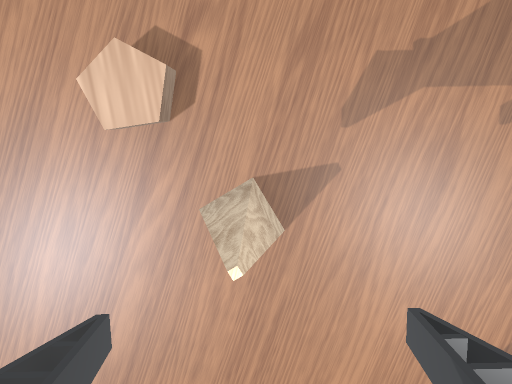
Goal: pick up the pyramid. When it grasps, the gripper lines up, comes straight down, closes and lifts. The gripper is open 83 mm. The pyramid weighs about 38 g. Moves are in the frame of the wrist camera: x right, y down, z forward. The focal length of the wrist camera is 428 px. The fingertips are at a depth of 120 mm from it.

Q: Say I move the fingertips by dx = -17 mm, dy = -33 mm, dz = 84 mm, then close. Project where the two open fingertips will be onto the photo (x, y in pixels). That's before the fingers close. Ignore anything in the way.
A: (134, 203) and (309, 200)

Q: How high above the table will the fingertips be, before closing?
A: 73 mm

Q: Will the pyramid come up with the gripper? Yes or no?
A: No

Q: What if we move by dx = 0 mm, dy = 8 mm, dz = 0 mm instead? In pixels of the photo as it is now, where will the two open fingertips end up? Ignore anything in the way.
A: (110, 358) and (406, 353)

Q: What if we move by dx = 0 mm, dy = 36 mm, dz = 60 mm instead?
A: (159, 369) and (356, 365)
